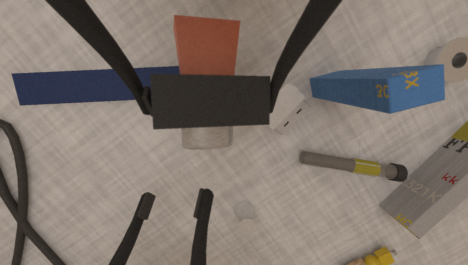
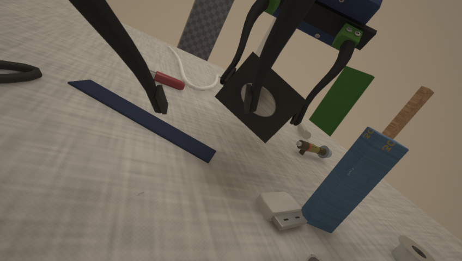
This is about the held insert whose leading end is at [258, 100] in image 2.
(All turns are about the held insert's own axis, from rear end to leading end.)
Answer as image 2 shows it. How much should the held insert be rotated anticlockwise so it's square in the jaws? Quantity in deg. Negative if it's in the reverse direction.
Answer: 13
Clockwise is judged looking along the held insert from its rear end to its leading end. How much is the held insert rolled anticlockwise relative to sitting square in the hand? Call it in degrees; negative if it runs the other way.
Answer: 13
